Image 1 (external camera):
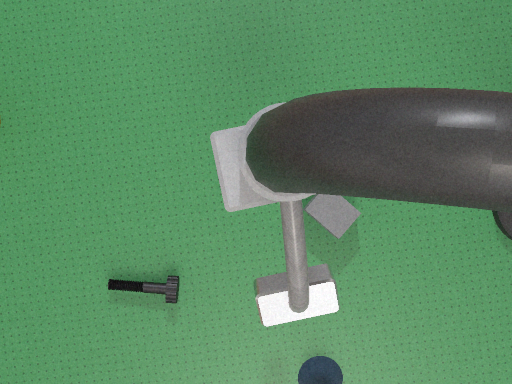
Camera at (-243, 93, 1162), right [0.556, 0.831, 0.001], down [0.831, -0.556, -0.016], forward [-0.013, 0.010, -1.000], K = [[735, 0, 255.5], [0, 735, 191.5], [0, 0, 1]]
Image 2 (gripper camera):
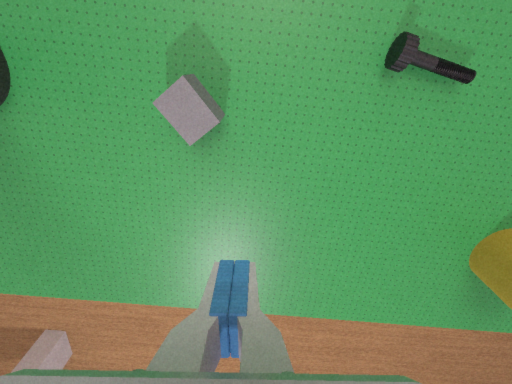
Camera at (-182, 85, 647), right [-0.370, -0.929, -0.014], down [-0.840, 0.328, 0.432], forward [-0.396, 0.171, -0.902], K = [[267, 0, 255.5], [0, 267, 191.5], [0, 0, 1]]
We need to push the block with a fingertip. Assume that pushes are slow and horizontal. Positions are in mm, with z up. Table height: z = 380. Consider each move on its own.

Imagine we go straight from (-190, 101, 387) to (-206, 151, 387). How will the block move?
It slides, and turns clockwise by about 40° (seen from above).

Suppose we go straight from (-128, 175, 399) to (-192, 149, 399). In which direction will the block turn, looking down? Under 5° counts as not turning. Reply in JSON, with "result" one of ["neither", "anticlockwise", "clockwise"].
{"result": "clockwise"}

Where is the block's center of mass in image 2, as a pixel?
(191, 109)
